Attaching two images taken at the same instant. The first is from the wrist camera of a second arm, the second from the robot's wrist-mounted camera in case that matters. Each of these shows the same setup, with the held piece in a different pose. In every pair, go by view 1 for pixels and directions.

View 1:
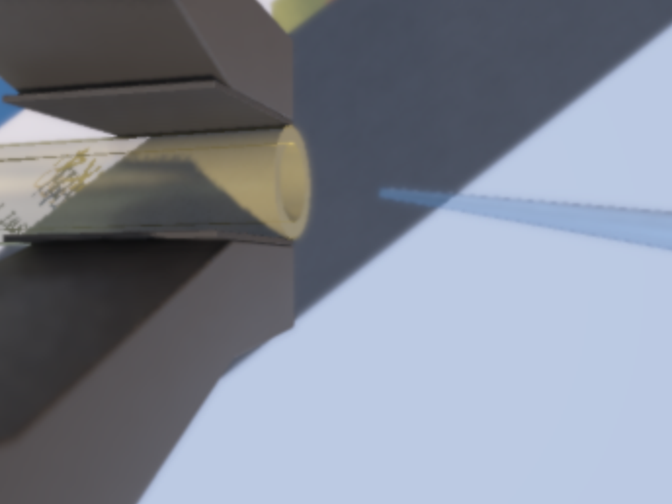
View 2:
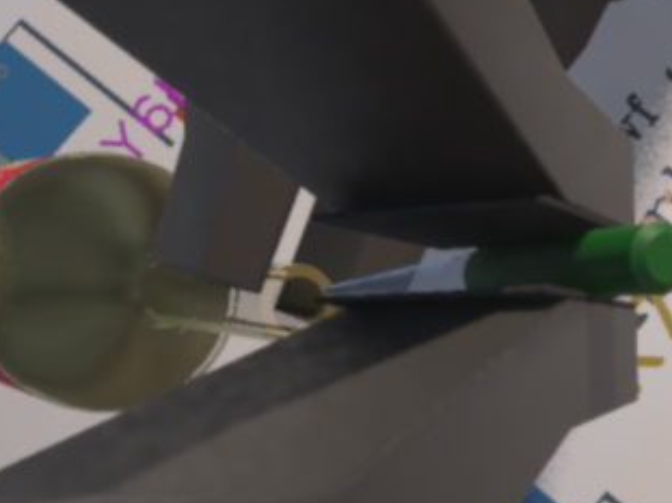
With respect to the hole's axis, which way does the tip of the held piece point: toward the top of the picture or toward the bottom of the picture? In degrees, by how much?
Up, 9 deg
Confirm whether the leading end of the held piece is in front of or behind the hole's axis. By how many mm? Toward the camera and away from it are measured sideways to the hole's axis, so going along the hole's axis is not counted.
In front, 2 mm
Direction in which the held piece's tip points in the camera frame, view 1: [-0.91, -0.16, 0.38]

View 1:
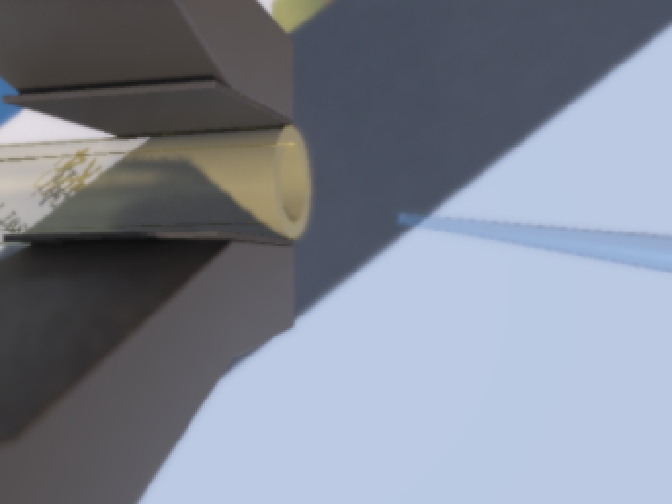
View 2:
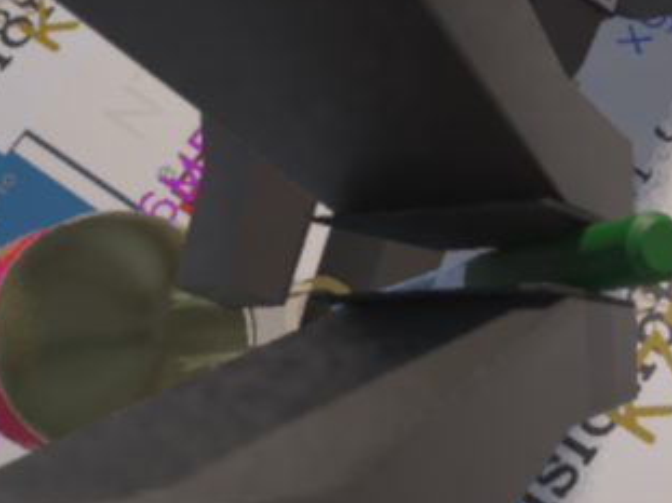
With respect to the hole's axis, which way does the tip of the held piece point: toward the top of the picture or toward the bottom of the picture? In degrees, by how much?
Up, 9 deg
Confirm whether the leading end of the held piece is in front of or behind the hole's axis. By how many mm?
Behind, 1 mm
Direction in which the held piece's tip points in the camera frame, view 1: [-0.94, -0.15, 0.32]

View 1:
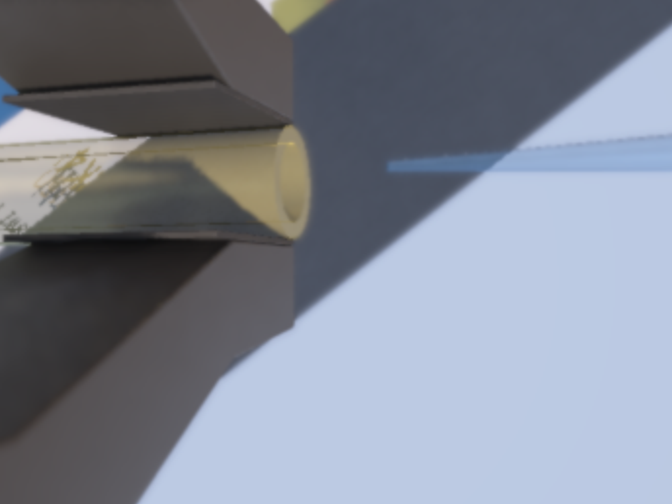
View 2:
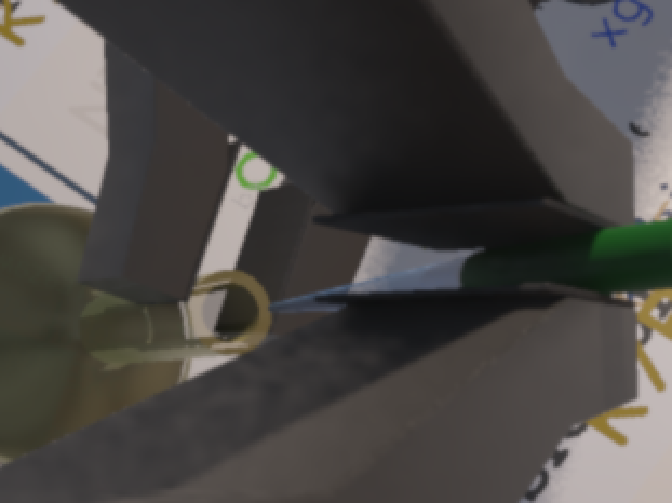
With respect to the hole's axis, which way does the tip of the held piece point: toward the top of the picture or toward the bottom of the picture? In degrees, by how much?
0 deg
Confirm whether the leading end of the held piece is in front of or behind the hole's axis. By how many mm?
0 mm
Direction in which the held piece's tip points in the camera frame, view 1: [-0.93, 0.01, 0.36]

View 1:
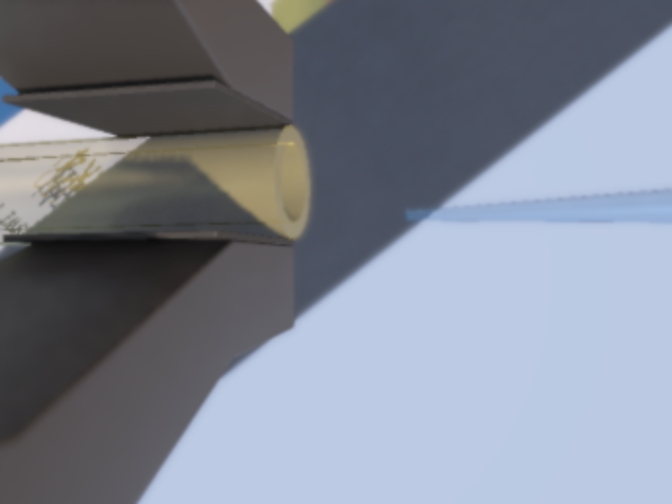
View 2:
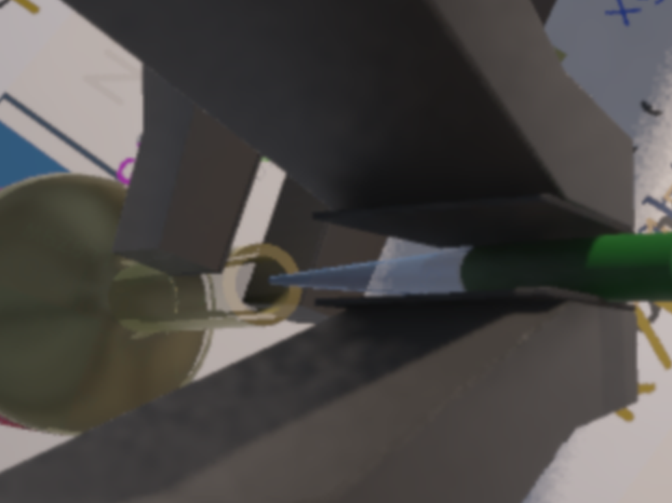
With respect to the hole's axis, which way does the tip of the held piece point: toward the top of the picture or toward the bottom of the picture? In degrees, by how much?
0 deg
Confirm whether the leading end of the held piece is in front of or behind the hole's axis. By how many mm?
Behind, 1 mm
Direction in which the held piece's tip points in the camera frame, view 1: [-0.94, 0.02, 0.33]
